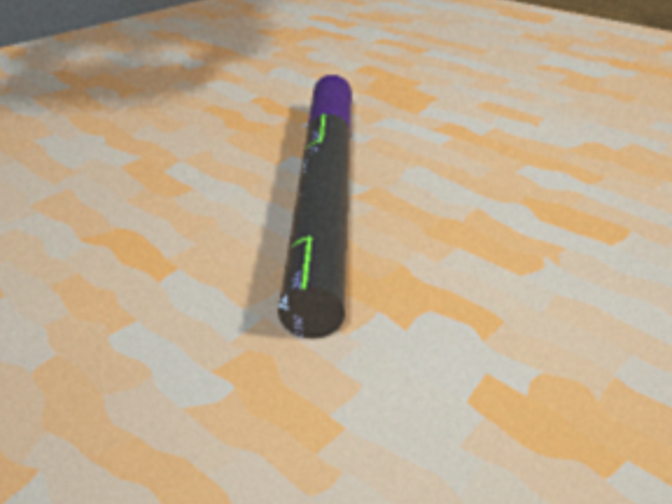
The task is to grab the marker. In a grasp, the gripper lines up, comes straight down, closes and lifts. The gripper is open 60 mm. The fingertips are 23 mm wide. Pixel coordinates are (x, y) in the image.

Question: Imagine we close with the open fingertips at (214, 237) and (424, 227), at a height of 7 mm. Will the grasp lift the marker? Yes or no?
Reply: Yes
